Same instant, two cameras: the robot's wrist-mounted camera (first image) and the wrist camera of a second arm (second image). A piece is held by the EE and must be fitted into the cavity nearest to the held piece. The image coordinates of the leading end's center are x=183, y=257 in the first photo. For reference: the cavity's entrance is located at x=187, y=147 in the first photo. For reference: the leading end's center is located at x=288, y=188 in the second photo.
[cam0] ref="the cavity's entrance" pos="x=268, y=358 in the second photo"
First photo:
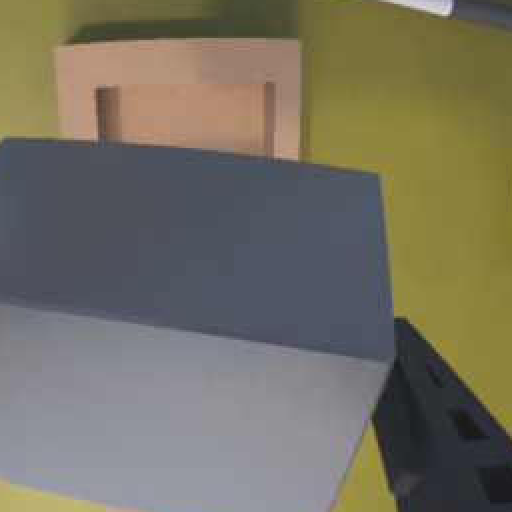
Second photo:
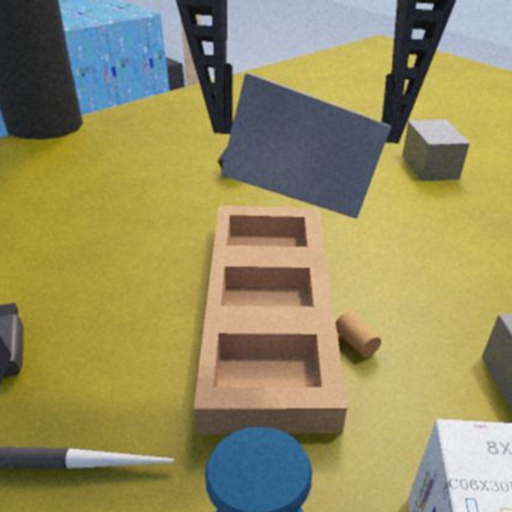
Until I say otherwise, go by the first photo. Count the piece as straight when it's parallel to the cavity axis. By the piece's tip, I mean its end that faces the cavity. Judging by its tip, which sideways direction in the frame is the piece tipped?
Right

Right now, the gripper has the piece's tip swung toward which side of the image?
Right

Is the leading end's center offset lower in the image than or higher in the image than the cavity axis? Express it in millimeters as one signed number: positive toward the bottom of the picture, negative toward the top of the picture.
-1.3

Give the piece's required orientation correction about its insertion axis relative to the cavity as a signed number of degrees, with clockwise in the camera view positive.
-3°

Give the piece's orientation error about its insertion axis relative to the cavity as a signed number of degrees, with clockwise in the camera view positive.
3°

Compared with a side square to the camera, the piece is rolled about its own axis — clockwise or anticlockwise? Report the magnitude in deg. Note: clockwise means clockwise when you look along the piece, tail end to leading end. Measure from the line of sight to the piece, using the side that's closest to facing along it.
15° anticlockwise

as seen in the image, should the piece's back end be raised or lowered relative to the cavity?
it should be raised.

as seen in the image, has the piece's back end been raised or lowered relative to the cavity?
it's been lowered.
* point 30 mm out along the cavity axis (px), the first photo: x=196, y=170
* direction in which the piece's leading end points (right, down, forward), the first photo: [0.22, -0.73, 0.65]
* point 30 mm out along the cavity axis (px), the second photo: x=268, y=311
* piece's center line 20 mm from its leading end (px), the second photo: x=305, y=133
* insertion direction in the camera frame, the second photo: [-0.06, 0.71, 0.70]
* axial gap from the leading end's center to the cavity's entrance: 91.1 mm
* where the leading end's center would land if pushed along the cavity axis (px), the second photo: x=282, y=361
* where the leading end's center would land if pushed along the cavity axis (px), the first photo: x=163, y=143
